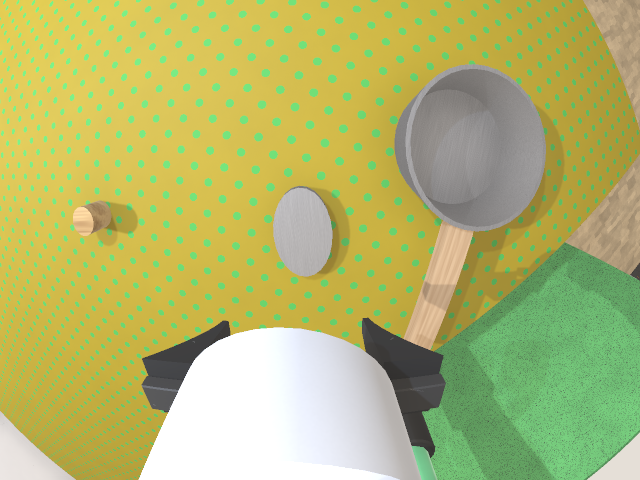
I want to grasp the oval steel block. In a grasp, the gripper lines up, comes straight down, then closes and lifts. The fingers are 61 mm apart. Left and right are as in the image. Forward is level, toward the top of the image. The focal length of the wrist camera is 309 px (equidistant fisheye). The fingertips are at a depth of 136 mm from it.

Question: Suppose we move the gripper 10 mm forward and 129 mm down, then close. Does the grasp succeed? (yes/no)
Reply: yes

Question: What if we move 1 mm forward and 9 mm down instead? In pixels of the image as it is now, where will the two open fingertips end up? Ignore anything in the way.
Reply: (233, 315) and (359, 312)

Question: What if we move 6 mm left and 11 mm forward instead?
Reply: (214, 305) and (350, 303)
